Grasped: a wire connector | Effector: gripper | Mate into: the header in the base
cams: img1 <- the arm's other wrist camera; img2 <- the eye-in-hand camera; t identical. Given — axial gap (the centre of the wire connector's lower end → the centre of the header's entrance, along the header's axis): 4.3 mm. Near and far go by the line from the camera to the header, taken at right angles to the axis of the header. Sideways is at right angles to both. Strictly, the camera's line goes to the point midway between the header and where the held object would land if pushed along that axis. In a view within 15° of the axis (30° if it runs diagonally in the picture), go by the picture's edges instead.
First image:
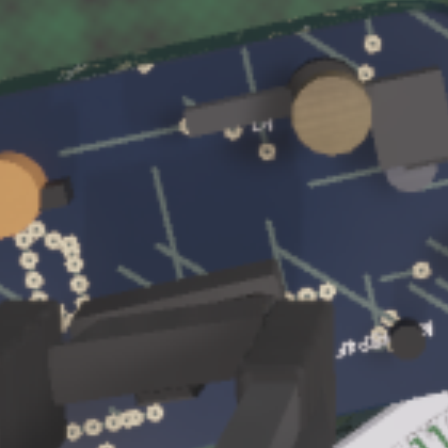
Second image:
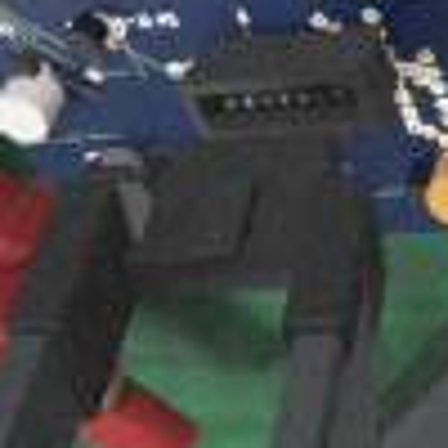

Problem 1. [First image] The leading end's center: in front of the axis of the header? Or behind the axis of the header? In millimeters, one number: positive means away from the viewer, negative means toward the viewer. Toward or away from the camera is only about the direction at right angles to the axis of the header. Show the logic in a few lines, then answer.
The first image: leading end at (189, 329), header at (181, 335)
The second image: leading end at (258, 148), header at (279, 108)
Let g be the gap along the axis, d the offset away from the first image's camera, and s the offset to the right in the first image
s ≈ 0.6 mm
In the first image it looks -0.7 mm out along the axis: 0.27 g + 0.96 d - 0.01 s = -0.7
In the second image it looks 4.5 mm out along the axis: 0.7 g - 0.7 d + 0.13 s = 4.5
Solving: g = 4.4 mm, d = -2.0 mm
=> -2.0

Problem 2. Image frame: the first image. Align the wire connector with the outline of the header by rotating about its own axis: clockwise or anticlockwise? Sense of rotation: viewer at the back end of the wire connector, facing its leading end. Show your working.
Across its leading end, its midline runs from (186, 305) to (193, 352)
Matched to the header, that would run from (184, 306) to (195, 352)
So it's rolled about 4° clockwise
=> anticlockwise

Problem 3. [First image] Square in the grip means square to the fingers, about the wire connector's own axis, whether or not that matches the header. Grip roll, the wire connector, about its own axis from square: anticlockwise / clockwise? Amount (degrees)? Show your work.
Across its leading end, its midline runs from (186, 305) to (193, 352)
Square in the fingers, that would run from (189, 305) to (190, 353)
So it's rolled about 8° anticlockwise
=> 8° anticlockwise

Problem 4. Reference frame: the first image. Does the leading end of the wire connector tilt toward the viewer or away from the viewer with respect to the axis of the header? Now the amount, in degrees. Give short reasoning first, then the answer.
Leading end at (189, 329)
10 mm back along its center line: (172, 347)
If it were straight, that would be at (181, 359)
The difference has a component of 8.3 px toward the viewer
At about 11.04 px/mm, that's 8.3 / 11.04 = 0.8 mm
Its back end leans asin(0.8 / 10) = 5° that way, so its leading end points away from the viewer
=> 5° away

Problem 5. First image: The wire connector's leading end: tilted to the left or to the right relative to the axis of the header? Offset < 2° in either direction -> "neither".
right

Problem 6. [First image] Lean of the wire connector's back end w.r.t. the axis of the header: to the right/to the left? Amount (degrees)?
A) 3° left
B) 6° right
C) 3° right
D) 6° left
D
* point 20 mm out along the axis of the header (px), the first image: (162, 397)
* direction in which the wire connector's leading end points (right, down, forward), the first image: [-0.05, -0.03, 1.00]
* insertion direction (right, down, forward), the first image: [-0.13, -0.13, 0.98]
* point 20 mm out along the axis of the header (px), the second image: (216, 246)
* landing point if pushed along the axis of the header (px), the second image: (271, 120)
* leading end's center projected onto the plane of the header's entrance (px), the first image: (193, 317)

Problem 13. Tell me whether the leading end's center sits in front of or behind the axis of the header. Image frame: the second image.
behind

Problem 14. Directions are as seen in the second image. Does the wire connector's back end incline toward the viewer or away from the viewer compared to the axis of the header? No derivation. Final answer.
away

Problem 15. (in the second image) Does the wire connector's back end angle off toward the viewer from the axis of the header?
no

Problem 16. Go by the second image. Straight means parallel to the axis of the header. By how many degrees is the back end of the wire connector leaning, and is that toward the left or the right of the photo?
7°, toward the right.
